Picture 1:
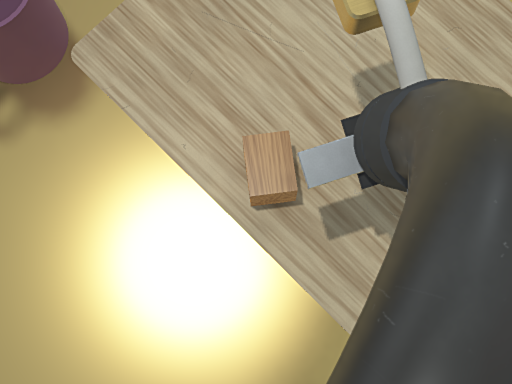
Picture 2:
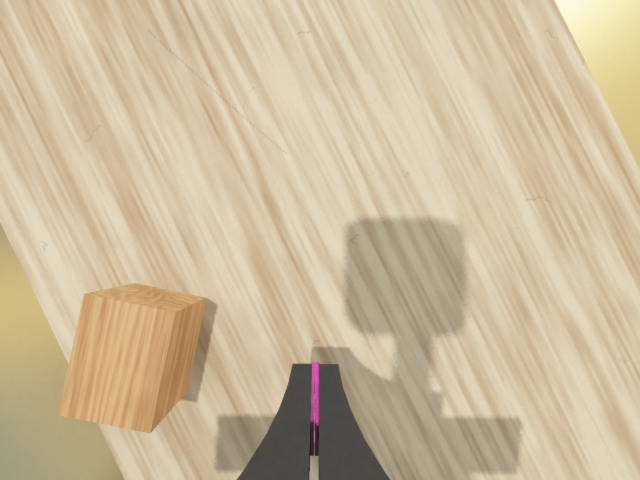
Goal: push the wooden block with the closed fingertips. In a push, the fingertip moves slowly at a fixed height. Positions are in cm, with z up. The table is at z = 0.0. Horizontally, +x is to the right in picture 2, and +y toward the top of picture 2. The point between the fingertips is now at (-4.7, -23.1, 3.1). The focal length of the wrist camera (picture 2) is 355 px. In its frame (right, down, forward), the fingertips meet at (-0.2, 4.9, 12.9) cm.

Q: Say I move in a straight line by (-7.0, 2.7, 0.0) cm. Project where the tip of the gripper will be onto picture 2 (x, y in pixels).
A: (121, 301)

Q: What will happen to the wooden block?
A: It slides, and turns counterclockwise by about 50° (seen from above).
